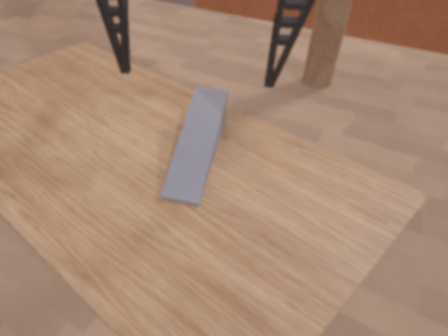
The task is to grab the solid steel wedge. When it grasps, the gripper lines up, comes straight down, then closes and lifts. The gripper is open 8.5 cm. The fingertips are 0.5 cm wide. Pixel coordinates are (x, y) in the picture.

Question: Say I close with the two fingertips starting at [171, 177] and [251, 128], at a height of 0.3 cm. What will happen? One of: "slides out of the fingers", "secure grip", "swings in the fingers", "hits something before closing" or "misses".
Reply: hits something before closing
